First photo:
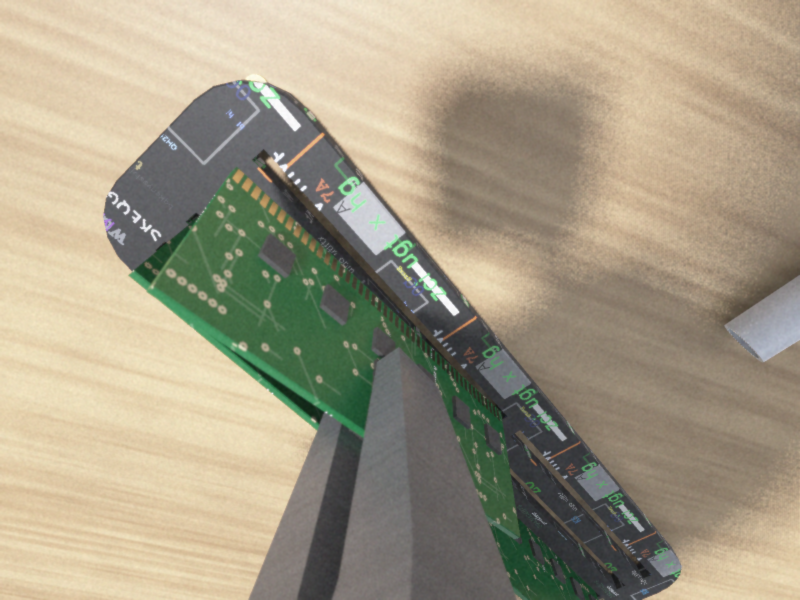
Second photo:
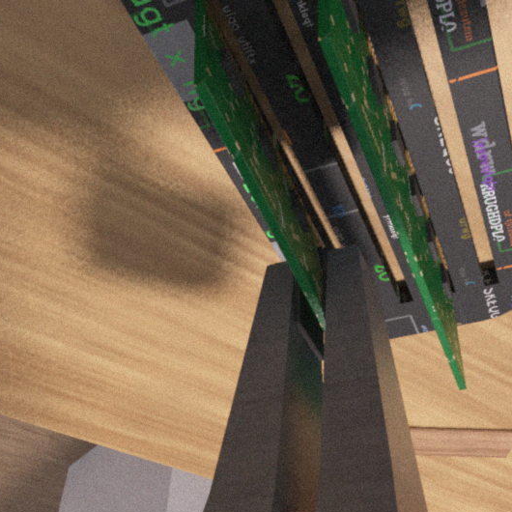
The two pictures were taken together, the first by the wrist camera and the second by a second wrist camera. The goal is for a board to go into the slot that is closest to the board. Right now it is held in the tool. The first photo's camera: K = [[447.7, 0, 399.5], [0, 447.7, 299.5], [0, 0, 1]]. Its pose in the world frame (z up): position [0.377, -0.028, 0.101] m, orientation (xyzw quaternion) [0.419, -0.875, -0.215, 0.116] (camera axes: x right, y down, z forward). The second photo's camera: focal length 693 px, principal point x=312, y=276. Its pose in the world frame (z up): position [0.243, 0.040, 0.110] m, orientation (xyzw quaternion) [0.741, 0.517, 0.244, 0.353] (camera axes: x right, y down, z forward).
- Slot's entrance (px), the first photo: x=399, y=308
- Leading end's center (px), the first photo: x=395, y=317
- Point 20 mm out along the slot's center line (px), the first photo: x=402, y=356
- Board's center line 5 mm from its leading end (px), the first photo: x=394, y=333
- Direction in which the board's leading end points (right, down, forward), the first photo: [0.04, -0.66, 0.75]
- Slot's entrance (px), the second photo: x=301, y=184
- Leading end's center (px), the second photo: x=303, y=213
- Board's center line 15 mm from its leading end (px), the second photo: x=313, y=259
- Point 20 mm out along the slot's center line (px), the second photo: x=299, y=258
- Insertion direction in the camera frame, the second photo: [0.00, -0.78, 0.63]
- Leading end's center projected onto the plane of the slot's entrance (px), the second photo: x=304, y=190
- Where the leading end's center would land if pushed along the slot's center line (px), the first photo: x=395, y=303
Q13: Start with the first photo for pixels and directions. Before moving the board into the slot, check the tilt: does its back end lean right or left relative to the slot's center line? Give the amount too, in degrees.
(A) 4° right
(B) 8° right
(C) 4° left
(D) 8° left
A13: C
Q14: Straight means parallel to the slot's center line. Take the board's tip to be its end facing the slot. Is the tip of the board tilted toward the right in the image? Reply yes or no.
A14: yes
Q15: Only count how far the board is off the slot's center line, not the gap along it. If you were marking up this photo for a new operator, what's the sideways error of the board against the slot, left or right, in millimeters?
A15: Left, 1.1 mm
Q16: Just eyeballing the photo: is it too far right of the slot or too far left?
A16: It's too far left.
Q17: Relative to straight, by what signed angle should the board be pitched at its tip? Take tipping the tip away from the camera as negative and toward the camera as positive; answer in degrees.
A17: -13°
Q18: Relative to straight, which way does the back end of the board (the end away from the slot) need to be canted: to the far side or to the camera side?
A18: Camera side
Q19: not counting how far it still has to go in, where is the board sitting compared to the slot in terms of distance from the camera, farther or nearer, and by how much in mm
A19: nearer, 1.5 mm
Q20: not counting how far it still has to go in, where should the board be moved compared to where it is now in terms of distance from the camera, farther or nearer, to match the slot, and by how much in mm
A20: farther, 1.5 mm
